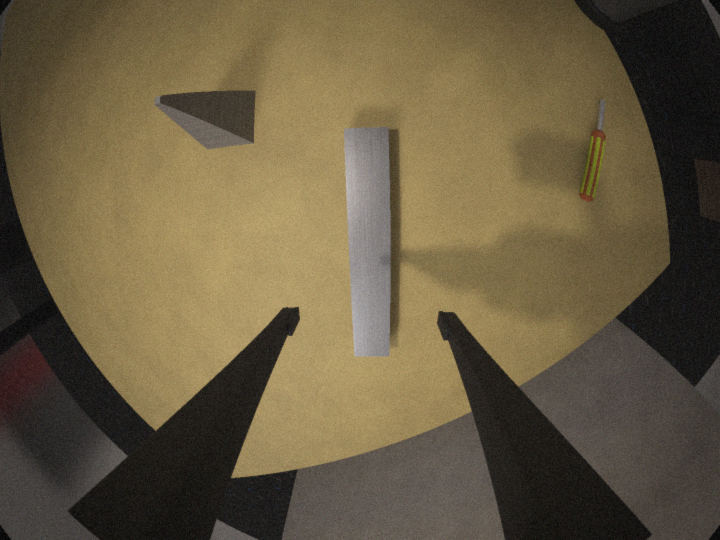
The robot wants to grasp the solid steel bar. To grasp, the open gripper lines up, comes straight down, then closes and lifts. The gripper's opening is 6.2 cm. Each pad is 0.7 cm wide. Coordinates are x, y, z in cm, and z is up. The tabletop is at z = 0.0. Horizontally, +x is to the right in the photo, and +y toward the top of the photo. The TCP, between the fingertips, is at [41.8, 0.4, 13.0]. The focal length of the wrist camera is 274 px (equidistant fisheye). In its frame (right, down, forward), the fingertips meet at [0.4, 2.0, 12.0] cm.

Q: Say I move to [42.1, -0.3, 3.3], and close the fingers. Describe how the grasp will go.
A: The fingers miss it, and close on air.

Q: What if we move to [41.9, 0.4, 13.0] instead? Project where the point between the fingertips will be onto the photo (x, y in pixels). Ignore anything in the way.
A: [370, 316]

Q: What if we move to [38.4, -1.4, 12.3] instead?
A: [300, 337]

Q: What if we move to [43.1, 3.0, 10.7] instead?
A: [397, 245]

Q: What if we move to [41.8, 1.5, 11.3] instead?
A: [369, 279]

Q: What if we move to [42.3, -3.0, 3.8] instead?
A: [375, 297]

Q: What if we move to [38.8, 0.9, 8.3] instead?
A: [320, 268]

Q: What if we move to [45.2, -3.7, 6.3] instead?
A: [415, 319]

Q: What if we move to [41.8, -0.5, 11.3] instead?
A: [368, 315]
